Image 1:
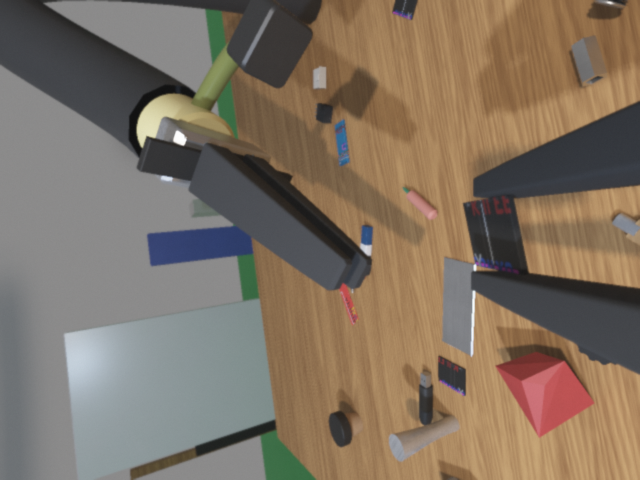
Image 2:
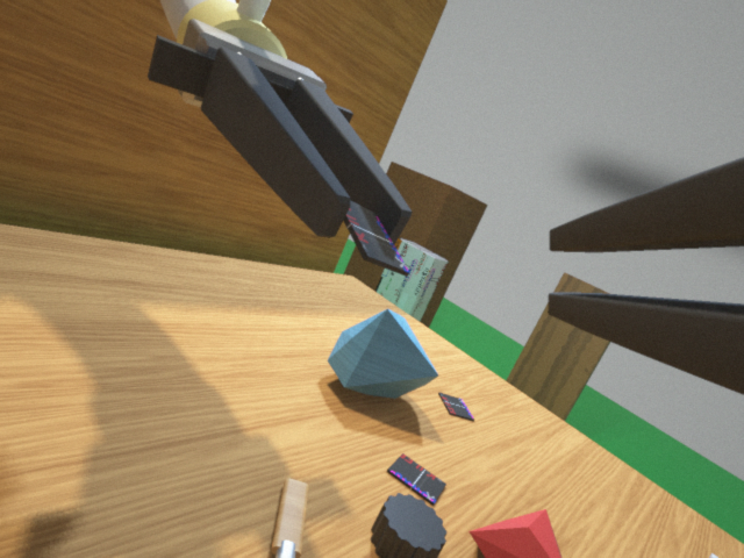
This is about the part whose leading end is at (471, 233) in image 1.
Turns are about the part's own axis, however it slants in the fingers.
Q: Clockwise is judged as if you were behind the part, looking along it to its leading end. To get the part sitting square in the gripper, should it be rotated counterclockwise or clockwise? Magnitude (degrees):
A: clockwise, 13°
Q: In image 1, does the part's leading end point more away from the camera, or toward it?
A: away
